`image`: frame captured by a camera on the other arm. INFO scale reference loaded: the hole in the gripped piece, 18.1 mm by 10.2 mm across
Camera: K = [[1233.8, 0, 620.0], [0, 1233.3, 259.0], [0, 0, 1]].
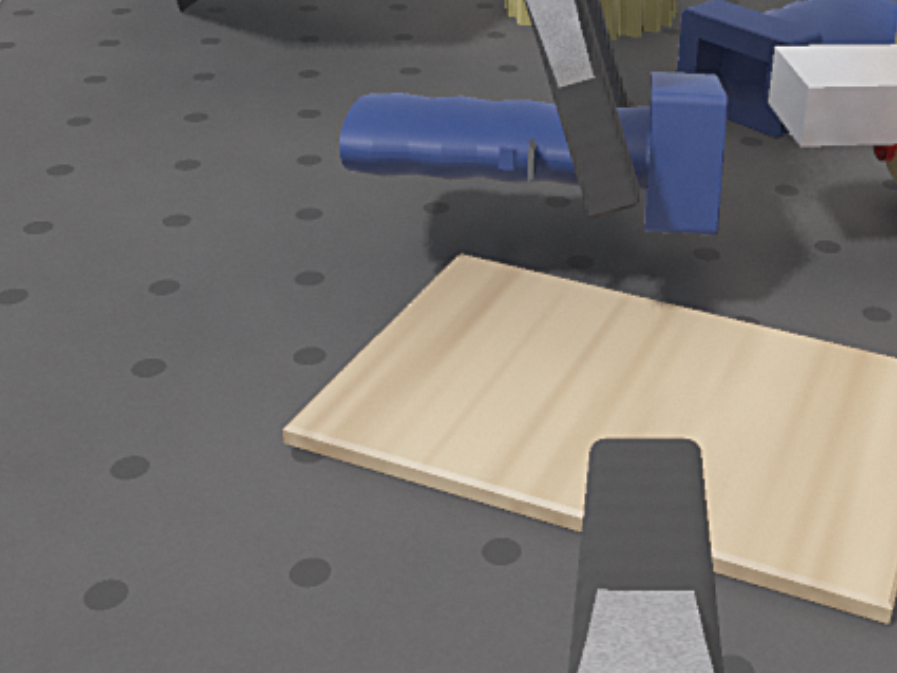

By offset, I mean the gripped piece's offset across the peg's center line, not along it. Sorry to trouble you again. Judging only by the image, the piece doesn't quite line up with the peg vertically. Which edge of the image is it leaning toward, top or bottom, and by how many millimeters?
Bottom, 8.5 mm

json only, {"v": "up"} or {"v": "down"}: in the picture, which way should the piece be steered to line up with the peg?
{"v": "up"}

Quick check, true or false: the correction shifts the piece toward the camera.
False

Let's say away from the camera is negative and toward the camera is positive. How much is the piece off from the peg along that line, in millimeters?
+5.9 mm

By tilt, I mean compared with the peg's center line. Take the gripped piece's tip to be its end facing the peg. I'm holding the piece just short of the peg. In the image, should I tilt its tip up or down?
Up

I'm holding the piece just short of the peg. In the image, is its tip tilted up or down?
Down

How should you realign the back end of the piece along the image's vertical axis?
Tilt it down

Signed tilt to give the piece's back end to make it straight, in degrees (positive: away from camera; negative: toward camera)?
-11.5°

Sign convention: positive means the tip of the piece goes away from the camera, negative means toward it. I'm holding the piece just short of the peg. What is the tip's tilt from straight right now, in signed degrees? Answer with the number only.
-11.5

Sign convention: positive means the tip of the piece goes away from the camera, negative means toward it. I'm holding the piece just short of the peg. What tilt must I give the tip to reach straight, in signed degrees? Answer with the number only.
11.5
